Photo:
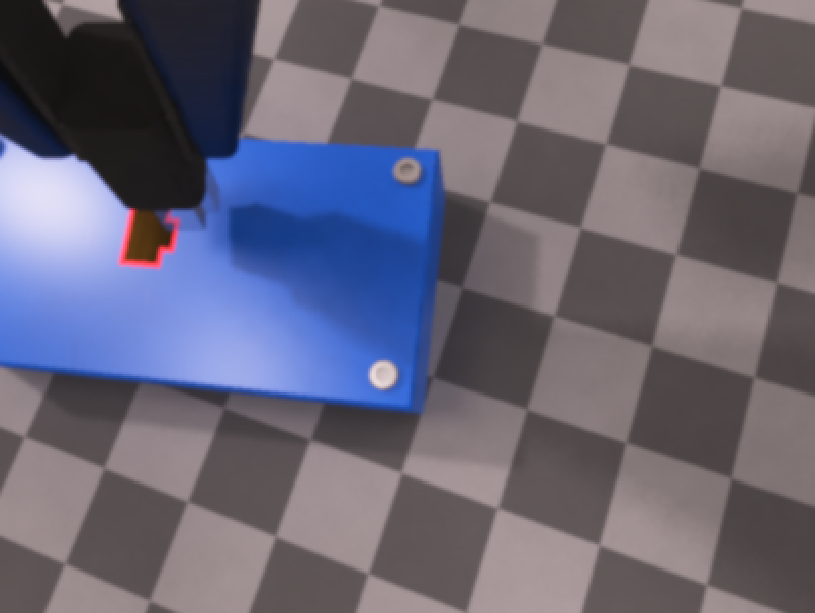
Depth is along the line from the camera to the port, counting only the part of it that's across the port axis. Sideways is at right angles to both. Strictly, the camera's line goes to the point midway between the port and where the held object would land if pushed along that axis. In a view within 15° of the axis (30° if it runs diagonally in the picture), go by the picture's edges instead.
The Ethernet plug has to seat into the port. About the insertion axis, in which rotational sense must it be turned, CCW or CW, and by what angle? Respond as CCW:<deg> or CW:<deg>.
CW:9
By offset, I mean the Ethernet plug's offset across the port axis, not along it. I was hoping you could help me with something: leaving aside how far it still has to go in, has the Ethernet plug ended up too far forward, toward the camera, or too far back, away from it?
forward
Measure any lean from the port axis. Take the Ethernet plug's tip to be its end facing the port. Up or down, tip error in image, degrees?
Down 9°
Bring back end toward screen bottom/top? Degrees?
Toward screen bottom, 9°
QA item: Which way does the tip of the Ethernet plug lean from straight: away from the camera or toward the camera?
The tip leans 6° away from the camera.
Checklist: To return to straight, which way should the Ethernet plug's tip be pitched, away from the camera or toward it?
The tip should be pitched 6° toward the camera.
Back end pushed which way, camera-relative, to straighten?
Away from the camera.
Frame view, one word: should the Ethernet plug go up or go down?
down
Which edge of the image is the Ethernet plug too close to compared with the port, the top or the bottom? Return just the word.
top
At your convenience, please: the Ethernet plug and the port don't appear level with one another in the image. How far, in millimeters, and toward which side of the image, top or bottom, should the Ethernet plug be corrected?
Toward the bottom, 9.4 mm
